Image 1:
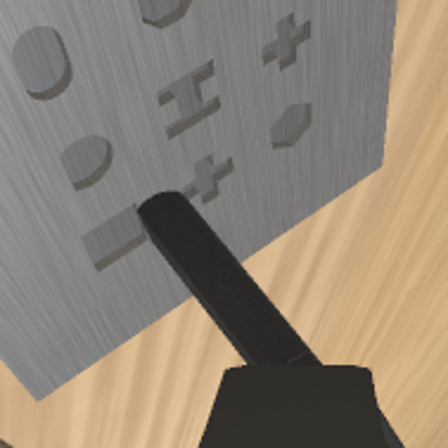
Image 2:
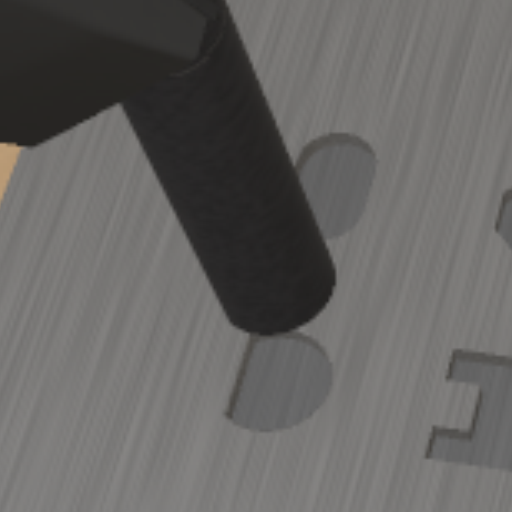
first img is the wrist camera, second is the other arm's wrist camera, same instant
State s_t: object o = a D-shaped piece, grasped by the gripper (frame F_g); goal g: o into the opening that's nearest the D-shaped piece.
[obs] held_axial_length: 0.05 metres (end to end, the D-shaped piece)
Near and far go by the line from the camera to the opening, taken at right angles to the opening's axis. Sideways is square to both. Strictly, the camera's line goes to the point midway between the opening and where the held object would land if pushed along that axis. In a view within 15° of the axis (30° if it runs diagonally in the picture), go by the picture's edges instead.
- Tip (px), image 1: (158, 214)
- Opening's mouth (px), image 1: (85, 164)
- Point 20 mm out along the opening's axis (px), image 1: (173, 262)
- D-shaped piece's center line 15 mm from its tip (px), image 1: (222, 295)
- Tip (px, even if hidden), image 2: (276, 286)
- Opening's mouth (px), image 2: (271, 378)
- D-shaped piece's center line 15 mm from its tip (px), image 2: (219, 161)
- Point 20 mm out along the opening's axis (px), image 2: (216, 232)
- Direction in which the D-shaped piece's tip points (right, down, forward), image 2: [0.02, 0.48, 0.88]
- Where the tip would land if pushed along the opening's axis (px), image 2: (308, 377)
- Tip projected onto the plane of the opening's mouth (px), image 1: (101, 151)
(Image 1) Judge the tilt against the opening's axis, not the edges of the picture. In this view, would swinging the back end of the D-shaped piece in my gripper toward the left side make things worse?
Yes
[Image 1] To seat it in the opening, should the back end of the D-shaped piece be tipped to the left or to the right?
right
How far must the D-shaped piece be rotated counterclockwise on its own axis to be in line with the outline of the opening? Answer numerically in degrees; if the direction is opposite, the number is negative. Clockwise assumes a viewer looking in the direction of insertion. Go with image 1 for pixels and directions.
-4
